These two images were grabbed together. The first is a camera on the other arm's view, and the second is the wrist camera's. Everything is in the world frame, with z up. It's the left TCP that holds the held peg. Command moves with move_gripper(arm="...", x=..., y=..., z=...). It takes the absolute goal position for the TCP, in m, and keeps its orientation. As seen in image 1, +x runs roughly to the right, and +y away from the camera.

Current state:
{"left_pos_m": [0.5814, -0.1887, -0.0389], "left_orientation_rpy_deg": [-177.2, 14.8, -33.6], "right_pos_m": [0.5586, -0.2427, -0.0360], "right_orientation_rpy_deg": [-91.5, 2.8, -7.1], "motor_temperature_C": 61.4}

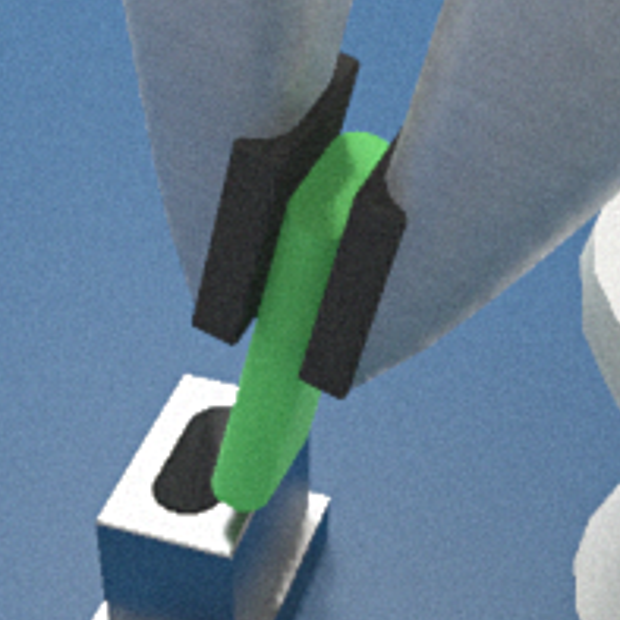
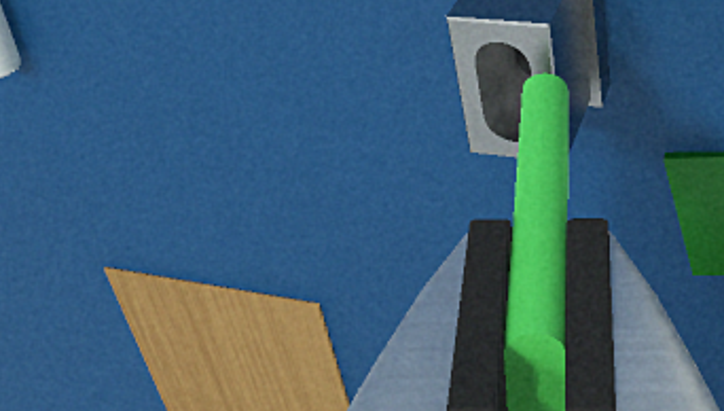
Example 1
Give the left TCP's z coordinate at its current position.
-0.0389 m

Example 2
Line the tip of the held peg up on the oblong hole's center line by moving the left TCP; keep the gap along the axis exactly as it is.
move_gripper(arm="left", x=0.5750, y=-0.1840, z=-0.0389)

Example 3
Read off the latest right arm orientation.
[-91.5, 2.8, -7.1]
